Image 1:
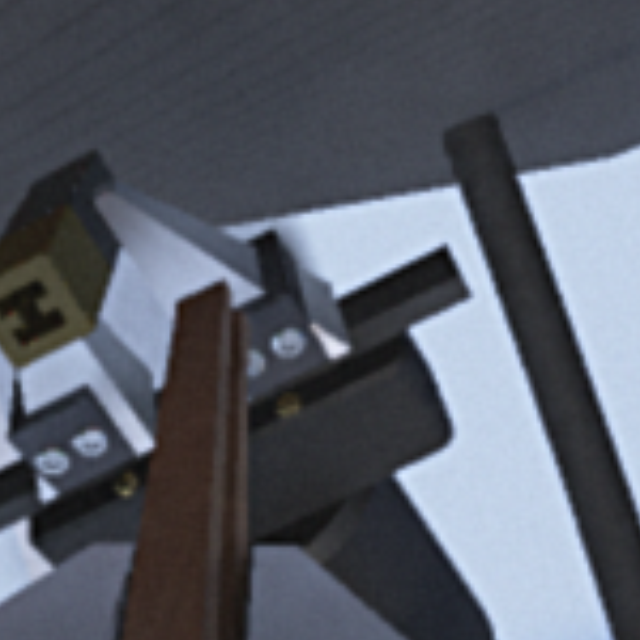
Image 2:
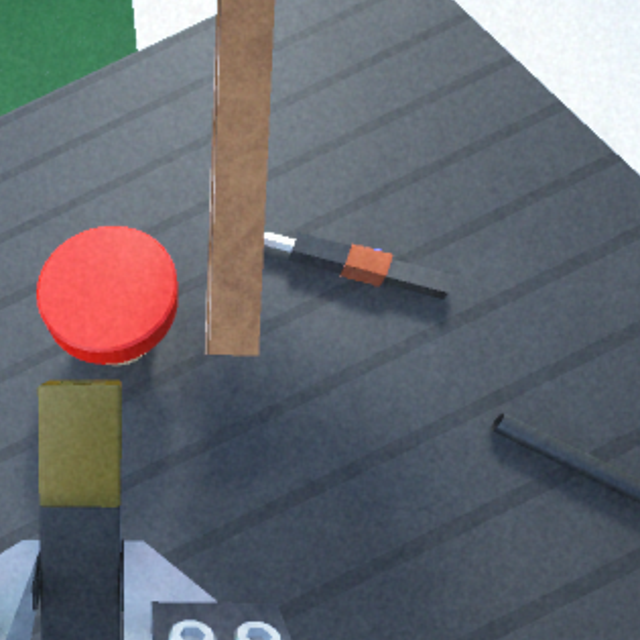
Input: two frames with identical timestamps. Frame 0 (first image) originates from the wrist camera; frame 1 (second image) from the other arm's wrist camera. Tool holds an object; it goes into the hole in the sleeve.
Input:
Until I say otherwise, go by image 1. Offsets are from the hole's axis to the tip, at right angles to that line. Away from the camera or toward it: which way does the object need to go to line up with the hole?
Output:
away
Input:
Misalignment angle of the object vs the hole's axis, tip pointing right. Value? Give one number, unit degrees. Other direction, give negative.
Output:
-0.2
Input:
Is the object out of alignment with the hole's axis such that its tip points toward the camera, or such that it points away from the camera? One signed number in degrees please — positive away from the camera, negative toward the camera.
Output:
0.2
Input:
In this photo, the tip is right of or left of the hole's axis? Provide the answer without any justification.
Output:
right
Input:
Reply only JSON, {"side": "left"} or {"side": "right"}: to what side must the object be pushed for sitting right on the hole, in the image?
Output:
{"side": "left"}
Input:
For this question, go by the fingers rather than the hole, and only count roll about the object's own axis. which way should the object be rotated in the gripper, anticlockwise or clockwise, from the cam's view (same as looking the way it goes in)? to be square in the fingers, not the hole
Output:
clockwise
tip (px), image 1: [212, 311]
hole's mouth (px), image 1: [29, 313]
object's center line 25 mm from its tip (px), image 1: [205, 398]
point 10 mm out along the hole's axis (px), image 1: [15, 344]
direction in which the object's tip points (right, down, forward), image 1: [-0.04, -0.36, 0.93]
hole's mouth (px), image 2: [82, 382]
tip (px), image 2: [230, 354]
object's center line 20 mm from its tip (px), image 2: [235, 222]
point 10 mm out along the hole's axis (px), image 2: [82, 325]
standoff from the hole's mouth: 5.3 mm
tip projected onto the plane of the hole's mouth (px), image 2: [229, 388]
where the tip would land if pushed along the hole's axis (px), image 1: [214, 295]
